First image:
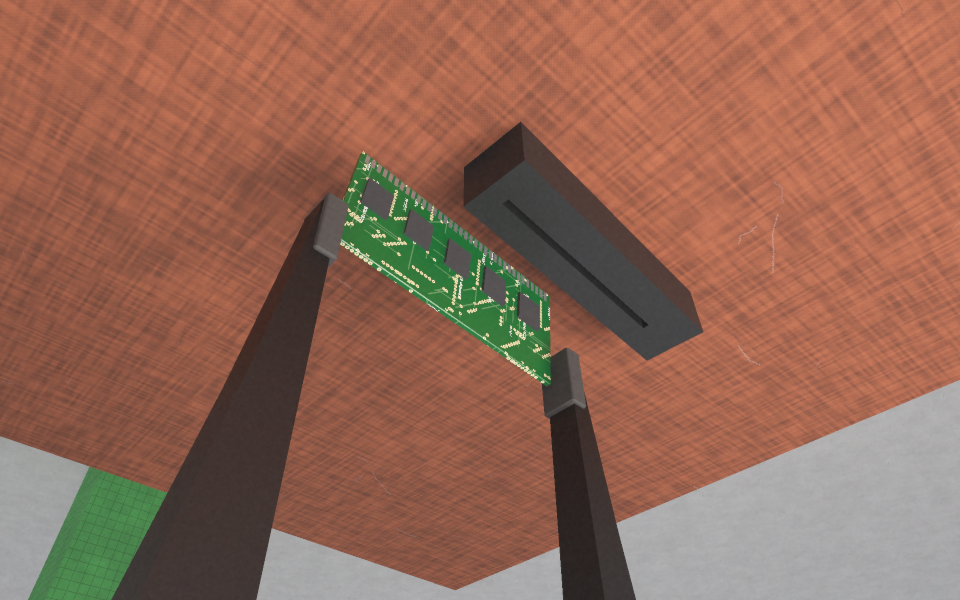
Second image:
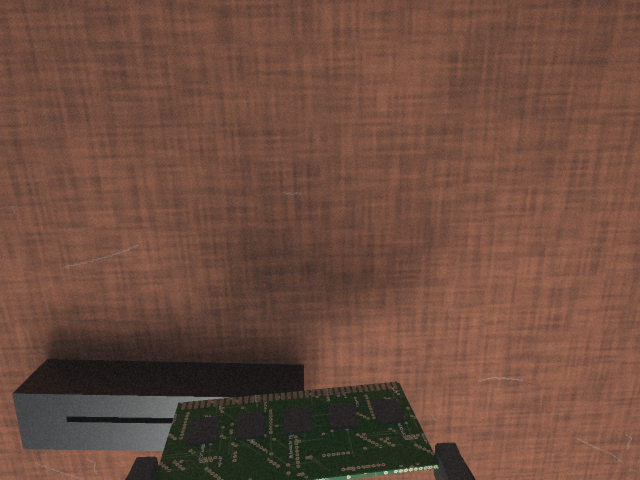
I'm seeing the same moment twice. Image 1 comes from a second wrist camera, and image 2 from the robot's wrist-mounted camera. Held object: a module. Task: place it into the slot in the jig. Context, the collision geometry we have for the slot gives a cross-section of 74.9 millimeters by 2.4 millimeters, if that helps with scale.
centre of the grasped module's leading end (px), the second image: (291, 393)
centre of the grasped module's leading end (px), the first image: (462, 230)
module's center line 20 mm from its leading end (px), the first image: (455, 274)
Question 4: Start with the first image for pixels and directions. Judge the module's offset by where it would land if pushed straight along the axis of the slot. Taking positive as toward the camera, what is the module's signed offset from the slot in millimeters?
+23.3 mm
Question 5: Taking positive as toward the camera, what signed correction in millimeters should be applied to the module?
-23.3 mm
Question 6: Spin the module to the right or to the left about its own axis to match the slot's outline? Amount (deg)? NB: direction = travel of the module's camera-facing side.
4° right
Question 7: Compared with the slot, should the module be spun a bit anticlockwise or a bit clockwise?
clockwise
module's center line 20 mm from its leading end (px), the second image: (295, 436)
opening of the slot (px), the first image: (582, 270)
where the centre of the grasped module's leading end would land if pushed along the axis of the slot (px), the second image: (291, 387)
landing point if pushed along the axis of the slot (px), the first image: (462, 223)
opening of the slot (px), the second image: (176, 420)
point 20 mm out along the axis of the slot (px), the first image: (589, 315)
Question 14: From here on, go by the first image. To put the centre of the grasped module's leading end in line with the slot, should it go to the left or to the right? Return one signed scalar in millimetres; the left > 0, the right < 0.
-35.8
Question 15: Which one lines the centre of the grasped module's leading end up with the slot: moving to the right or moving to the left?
right
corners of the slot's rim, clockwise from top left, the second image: (68, 416), (280, 419), (280, 425), (69, 422)
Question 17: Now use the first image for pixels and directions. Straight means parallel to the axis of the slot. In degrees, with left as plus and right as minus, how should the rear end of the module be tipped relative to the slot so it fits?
-4°
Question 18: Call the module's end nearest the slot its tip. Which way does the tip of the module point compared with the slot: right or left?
Right
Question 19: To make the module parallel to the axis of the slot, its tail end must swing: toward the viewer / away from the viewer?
away
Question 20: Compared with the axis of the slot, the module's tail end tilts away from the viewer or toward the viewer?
toward
